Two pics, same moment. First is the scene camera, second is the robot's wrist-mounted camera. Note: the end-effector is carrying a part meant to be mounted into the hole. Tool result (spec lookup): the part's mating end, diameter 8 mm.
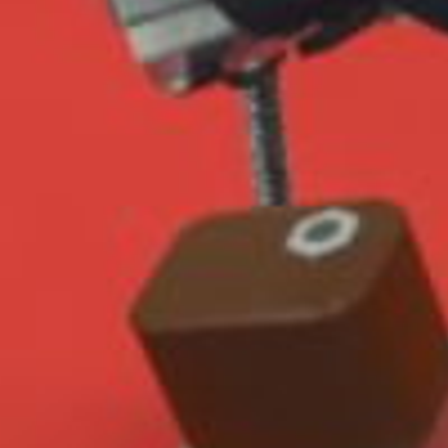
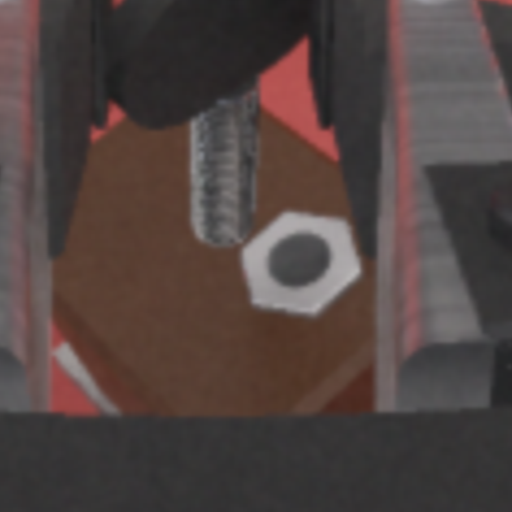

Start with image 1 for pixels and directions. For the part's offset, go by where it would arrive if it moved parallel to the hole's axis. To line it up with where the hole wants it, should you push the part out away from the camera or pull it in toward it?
Push out
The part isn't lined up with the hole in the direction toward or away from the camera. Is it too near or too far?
Too near
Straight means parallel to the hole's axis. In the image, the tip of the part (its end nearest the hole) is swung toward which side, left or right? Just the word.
left
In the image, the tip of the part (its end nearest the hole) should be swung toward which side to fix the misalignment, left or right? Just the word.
right
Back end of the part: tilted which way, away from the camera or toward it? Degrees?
Away from the camera, 2°
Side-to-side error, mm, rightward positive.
-7 mm
